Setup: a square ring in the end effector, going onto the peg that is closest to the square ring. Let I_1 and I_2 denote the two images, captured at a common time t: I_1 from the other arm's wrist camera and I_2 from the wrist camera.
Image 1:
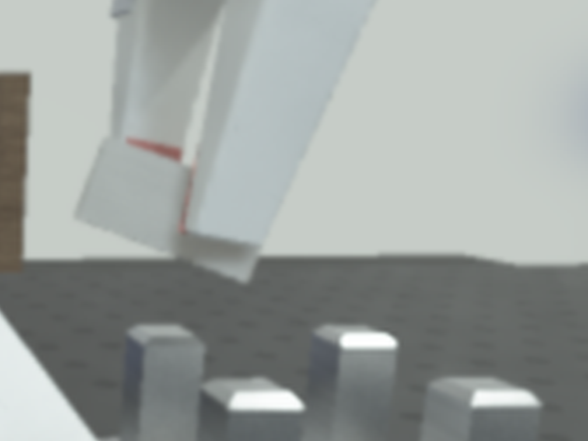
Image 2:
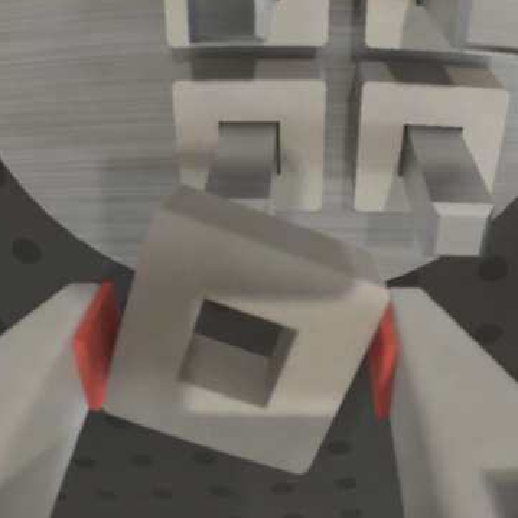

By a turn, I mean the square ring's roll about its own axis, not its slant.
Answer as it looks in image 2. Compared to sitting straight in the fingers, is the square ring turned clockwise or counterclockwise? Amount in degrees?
20.0° clockwise
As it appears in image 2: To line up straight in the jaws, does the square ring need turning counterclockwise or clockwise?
Counterclockwise
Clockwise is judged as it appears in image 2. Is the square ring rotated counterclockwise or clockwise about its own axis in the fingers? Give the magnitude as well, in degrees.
20.0° clockwise
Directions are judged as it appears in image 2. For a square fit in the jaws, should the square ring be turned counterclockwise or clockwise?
Counterclockwise
